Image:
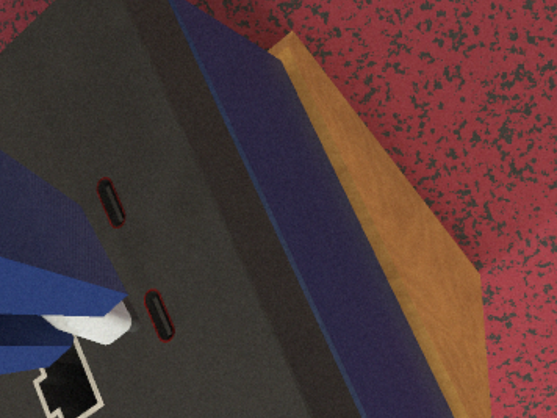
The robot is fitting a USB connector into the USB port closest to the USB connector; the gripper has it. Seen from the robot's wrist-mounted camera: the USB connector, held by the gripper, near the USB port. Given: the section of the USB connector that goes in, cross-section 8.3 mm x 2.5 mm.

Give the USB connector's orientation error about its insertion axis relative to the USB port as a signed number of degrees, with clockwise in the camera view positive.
-6°
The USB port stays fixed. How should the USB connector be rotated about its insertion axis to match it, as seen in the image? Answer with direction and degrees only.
clockwise 6 degrees
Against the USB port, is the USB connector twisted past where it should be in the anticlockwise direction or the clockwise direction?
anticlockwise
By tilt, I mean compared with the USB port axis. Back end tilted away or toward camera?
toward
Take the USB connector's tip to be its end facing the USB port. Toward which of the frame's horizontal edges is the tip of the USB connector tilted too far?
Toward the bottom edge
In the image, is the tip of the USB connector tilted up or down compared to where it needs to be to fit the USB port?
down
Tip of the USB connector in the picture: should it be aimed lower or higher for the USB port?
higher
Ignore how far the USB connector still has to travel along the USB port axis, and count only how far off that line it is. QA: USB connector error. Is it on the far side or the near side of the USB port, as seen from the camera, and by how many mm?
Far side, 1 mm
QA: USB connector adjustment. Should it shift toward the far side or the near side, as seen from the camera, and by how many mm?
Near side, 1 mm
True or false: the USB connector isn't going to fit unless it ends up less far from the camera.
True
